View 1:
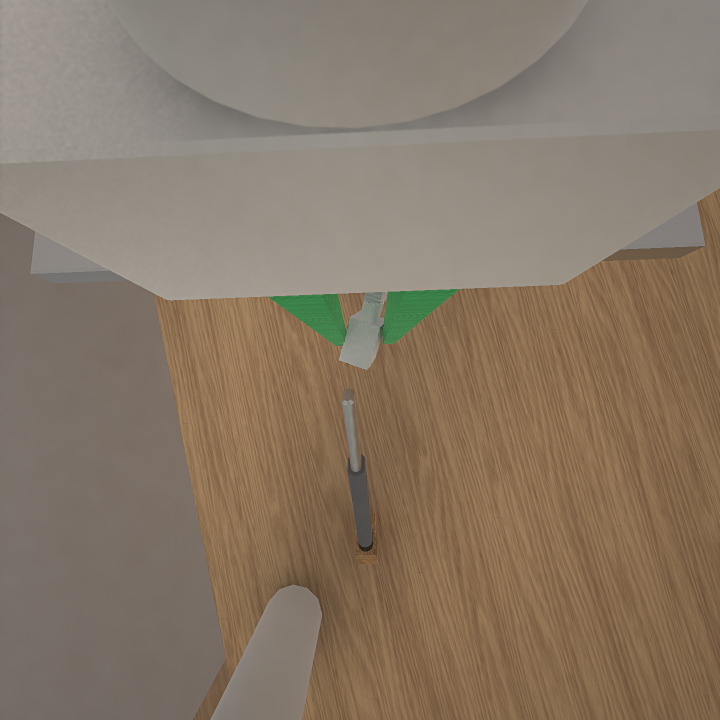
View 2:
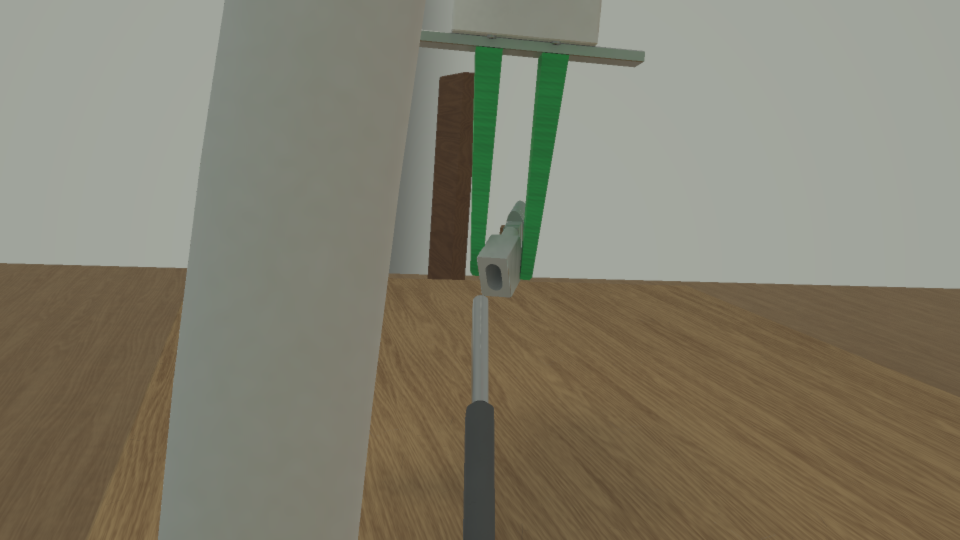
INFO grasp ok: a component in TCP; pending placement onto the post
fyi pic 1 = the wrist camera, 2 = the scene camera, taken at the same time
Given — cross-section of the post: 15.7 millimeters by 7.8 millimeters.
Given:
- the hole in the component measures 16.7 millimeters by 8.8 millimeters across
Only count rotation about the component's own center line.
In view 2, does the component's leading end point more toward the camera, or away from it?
Toward
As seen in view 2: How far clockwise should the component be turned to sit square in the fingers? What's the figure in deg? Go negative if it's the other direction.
+13
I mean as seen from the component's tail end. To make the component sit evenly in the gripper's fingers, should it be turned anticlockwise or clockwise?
Anticlockwise
